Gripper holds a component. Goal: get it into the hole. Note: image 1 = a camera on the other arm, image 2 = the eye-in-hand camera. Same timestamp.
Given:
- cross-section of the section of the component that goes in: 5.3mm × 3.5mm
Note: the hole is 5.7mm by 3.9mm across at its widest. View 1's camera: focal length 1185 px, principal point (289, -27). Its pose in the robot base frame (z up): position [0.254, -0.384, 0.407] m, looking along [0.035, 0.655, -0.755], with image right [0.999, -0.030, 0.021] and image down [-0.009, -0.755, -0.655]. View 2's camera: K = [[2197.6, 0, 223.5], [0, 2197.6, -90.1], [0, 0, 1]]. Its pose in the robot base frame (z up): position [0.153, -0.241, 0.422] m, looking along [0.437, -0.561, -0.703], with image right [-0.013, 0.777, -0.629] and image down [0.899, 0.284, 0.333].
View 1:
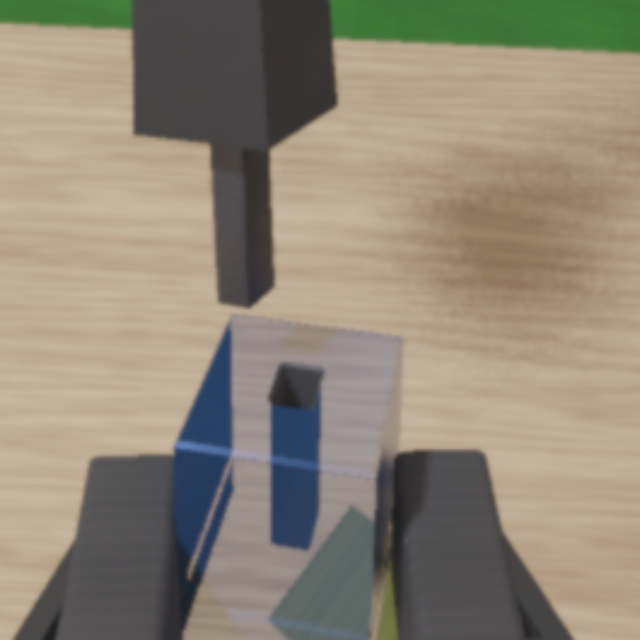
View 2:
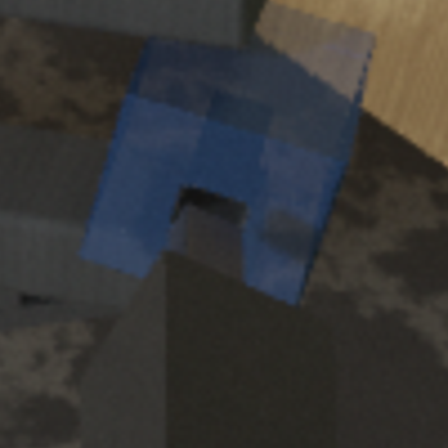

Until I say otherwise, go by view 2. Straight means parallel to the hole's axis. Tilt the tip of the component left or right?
Right
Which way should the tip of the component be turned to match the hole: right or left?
Right
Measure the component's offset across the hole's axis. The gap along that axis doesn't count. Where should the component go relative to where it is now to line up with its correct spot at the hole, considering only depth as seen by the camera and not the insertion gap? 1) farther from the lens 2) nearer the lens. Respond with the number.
1
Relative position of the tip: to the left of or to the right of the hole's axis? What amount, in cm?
0.00 cm
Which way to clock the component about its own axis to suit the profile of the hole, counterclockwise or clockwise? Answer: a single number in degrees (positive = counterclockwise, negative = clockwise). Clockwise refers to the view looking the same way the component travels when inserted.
14
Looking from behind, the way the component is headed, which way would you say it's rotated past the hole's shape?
Clockwise.
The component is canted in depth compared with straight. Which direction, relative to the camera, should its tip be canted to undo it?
Toward the camera
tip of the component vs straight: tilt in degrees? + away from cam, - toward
+4°
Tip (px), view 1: (246, 295)
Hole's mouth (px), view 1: (296, 385)
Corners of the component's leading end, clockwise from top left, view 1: (215, 304), (243, 281), (277, 286), (249, 310)
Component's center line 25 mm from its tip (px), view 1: (234, 27)
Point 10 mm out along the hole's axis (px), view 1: (296, 293)
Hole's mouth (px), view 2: (209, 214)
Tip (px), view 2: (205, 231)
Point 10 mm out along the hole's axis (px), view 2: (189, 281)
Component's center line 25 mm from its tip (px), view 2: (207, 422)
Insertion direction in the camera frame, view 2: [0.16, -0.43, 0.89]
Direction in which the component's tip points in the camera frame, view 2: [-0.02, -0.41, 0.91]
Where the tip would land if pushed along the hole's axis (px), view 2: (223, 170)
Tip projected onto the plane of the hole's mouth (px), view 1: (247, 378)
